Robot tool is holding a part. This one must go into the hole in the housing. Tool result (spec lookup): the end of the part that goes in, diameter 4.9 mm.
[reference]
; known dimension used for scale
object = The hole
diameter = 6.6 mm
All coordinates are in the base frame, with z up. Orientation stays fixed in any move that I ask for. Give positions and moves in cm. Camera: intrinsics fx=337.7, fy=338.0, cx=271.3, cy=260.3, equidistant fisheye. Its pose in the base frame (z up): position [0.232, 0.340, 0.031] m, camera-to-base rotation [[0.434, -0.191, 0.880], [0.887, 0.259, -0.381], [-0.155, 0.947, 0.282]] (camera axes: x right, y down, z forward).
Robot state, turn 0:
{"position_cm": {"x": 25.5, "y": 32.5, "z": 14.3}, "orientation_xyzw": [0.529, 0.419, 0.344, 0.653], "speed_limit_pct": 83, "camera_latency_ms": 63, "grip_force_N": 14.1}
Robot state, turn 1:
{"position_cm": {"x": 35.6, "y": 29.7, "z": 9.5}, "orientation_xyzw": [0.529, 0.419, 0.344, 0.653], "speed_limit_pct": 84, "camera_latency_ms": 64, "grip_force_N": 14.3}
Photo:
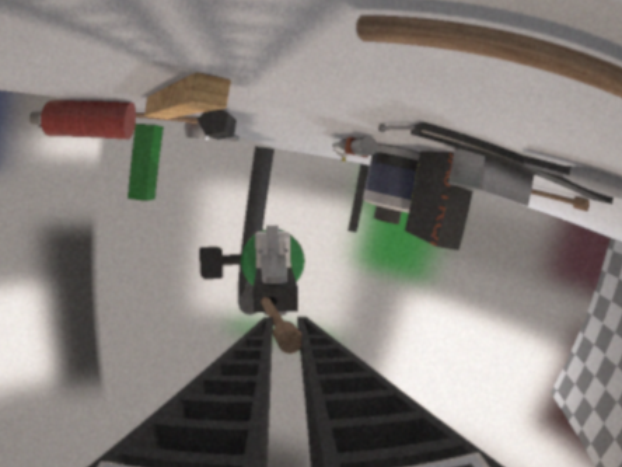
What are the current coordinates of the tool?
{"x": 35.6, "y": 29.7, "z": 9.5}

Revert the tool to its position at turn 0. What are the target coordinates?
{"x": 25.5, "y": 32.5, "z": 14.3}

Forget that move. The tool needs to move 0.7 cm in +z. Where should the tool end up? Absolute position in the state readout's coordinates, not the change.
{"x": 35.6, "y": 29.7, "z": 10.2}

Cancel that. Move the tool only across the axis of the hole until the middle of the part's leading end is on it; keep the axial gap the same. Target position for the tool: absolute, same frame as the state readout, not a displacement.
{"x": 35.7, "y": 30.2, "z": 10.2}
